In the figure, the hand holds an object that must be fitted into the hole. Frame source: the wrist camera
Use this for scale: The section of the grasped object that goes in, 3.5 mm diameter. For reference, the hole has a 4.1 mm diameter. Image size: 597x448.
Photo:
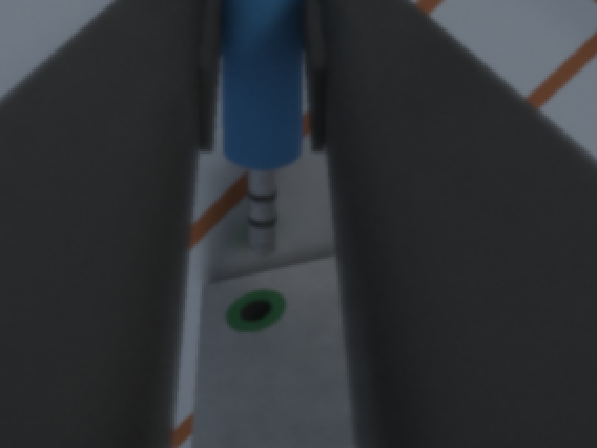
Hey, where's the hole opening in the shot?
x=255, y=310

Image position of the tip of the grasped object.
x=262, y=250

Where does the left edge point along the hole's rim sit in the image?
x=239, y=316

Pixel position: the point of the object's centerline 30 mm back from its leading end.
x=261, y=26

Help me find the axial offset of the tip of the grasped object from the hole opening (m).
0.0057 m

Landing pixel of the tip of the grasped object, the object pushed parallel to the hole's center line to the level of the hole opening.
x=274, y=288

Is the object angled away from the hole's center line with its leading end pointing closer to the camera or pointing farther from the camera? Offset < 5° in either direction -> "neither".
neither

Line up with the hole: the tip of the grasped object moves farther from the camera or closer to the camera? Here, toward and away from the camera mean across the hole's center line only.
closer

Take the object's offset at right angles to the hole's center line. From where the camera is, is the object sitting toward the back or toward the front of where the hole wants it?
back

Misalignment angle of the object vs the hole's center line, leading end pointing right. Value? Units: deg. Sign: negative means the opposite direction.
-14

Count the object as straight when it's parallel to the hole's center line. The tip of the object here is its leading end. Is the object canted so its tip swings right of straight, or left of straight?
Left
